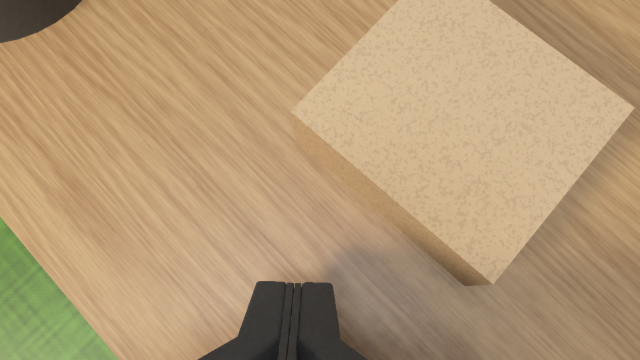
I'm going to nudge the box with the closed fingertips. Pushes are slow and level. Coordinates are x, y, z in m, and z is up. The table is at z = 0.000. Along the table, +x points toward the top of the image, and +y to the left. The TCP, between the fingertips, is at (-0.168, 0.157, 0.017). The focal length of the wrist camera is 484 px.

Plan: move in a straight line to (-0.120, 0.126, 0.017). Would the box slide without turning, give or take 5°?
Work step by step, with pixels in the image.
The push goes from (294, 302) to (402, 138).
In the image, it goes mostly up.
The center of mass is at (450, 125). Projected to the push's height, it's at (453, 120).
The push's line passes left of the center of mass.
Pushing up, left of the center of mass, turns it clockwise.
Answer: No

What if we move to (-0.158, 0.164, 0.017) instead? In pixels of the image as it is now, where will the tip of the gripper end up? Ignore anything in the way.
(272, 265)

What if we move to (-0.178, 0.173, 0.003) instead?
(245, 336)
